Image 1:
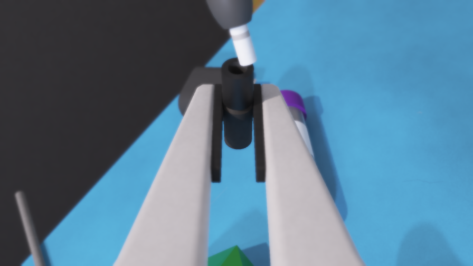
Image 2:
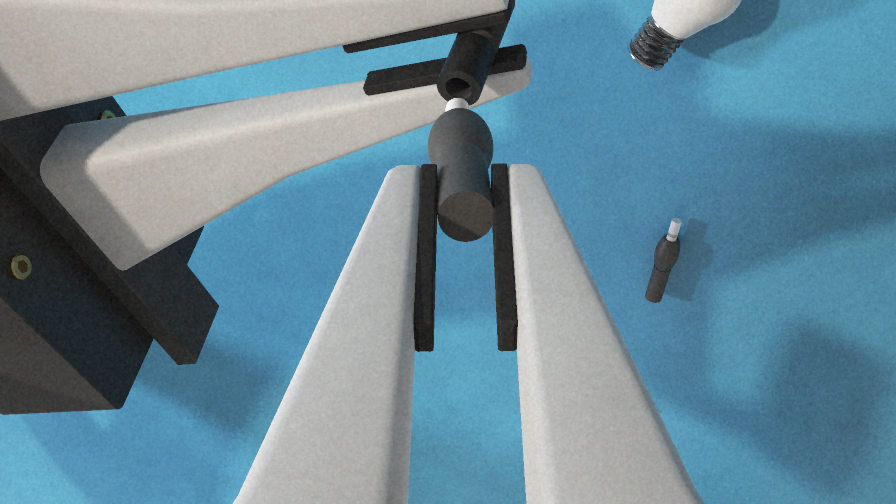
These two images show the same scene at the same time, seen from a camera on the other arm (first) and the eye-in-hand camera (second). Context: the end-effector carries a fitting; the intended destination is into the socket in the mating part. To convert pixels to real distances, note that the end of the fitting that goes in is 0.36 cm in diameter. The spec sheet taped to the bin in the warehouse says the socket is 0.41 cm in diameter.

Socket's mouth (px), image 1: (237, 67)
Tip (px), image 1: (248, 62)
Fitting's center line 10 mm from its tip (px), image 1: (234, 15)
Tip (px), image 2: (457, 108)
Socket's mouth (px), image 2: (458, 88)
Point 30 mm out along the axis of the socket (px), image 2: (397, 236)
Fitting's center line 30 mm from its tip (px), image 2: (464, 192)
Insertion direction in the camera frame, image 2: [0.27, -0.75, 0.60]
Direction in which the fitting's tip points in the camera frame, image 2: [-0.02, -0.48, 0.88]
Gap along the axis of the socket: 1.9 mm
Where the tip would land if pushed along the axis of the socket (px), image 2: (460, 100)
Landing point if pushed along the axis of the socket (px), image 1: (248, 69)
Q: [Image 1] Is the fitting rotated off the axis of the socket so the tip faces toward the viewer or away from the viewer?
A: Toward
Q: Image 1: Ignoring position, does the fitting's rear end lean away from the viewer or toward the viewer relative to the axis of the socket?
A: Away
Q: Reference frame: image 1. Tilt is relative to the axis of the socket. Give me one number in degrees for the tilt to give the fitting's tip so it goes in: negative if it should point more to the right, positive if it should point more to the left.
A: +16°
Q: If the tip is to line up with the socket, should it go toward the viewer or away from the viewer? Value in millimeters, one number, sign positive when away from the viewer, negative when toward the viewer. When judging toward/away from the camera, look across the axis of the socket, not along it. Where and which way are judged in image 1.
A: 0.4
